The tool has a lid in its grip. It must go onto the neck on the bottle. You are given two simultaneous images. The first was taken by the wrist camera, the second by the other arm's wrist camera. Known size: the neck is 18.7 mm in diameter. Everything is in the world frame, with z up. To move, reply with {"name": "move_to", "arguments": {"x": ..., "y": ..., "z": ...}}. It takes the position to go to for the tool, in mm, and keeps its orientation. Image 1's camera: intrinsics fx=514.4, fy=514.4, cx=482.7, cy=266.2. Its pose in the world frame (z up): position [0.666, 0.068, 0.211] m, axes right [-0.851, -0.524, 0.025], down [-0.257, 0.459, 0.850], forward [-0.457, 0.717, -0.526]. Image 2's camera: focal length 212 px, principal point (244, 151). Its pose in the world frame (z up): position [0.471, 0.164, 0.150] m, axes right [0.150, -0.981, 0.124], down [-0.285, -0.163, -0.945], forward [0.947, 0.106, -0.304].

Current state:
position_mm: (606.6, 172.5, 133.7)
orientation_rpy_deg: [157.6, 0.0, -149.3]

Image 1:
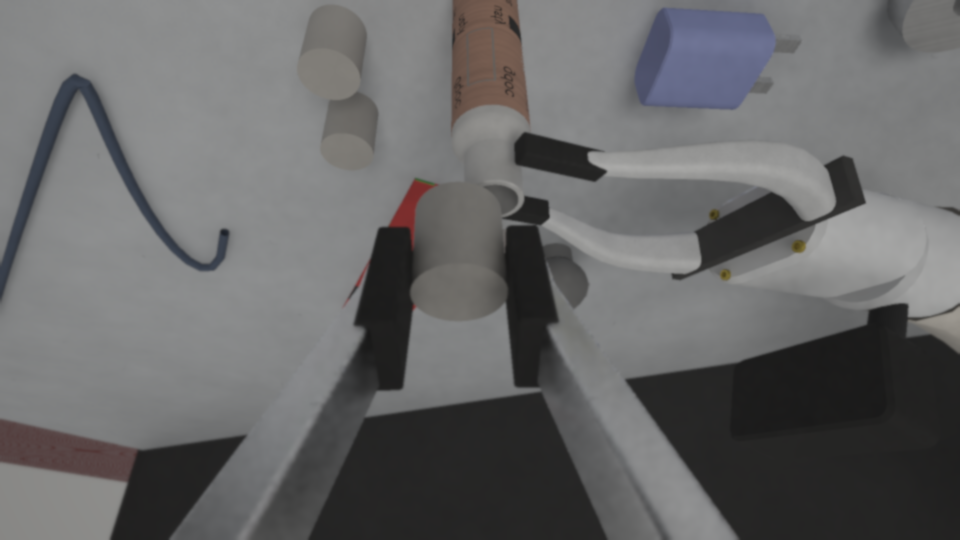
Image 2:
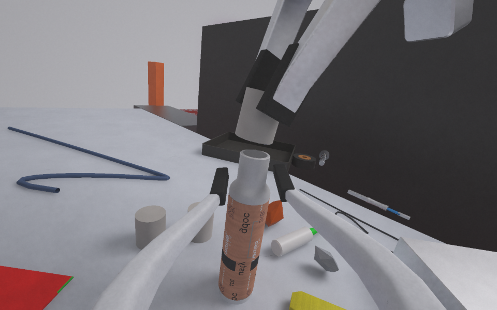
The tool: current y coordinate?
172.5 mm
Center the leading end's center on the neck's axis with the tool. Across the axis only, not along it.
{"name": "move_to", "arguments": {"x": 595.7, "y": 169.4, "z": 133.7}}
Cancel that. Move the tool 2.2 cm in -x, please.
{"name": "move_to", "arguments": {"x": 584.6, "y": 172.5, "z": 133.7}}
